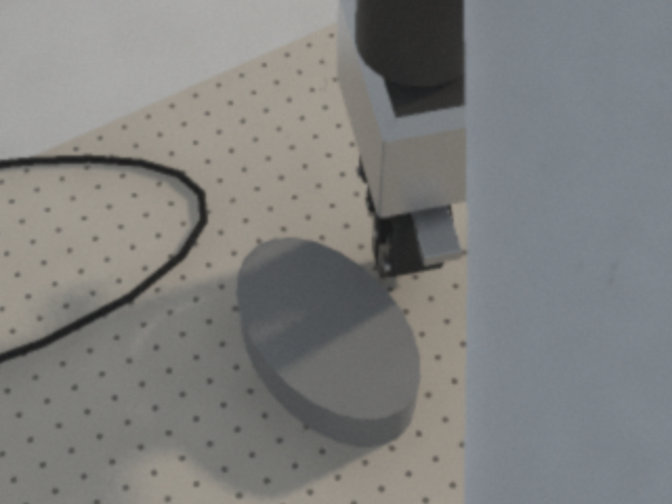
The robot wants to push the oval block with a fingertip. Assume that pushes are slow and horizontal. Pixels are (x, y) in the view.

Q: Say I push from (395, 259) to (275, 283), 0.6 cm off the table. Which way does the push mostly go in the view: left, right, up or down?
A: left

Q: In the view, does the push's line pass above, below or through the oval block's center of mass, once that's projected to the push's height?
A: Above it

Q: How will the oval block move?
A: It slides, and turns counterclockwise by about 30° (seen from above).
